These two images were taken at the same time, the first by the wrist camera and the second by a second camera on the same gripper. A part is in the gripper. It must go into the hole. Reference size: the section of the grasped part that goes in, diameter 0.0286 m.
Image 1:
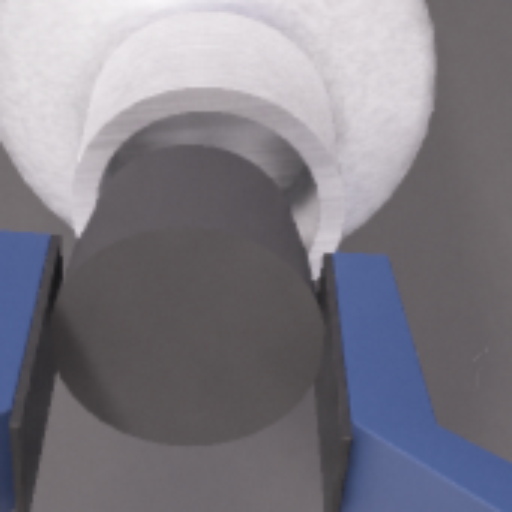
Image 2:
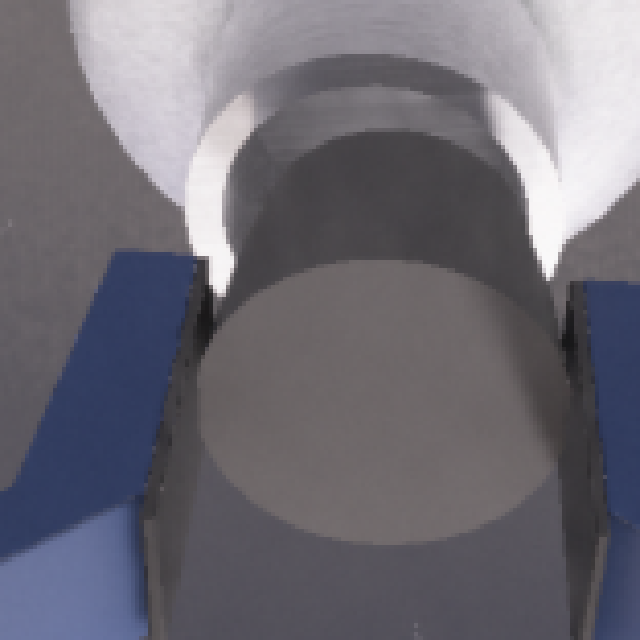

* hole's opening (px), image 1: [209, 213]
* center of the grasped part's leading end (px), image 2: [395, 248]
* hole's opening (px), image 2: [377, 222]
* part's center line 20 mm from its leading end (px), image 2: [387, 388]
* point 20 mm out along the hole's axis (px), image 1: [206, 302]
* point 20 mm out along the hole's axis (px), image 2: [368, 355]
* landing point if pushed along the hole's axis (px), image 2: [396, 220]
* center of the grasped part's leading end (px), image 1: [194, 233]
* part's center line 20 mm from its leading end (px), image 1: [190, 327]
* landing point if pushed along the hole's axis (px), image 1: [195, 214]
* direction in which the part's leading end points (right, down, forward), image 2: [-0.08, -0.65, 0.76]
